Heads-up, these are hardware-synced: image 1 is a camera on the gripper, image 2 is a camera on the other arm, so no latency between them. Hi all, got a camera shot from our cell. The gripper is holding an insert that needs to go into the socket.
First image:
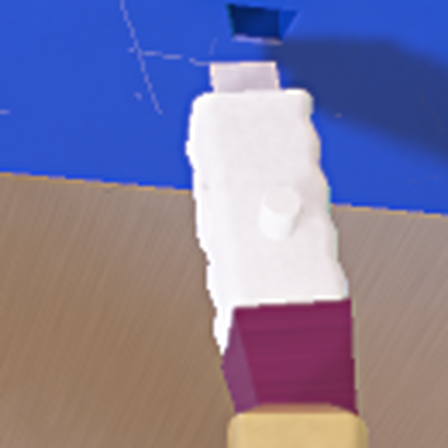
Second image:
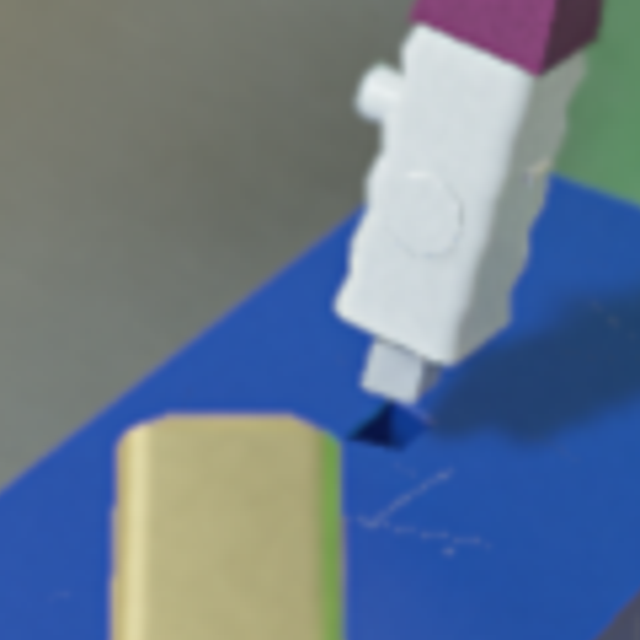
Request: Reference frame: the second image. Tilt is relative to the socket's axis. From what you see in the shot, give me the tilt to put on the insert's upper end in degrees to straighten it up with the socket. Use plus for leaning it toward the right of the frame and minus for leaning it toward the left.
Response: -9.6°
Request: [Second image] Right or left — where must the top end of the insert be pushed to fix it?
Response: It must be pushed to the left.
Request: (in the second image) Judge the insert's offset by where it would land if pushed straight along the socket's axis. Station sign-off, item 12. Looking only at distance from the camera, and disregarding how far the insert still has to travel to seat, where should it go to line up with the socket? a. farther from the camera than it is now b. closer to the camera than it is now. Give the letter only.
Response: a
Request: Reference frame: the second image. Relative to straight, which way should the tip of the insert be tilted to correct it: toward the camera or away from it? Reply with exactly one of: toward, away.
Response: away
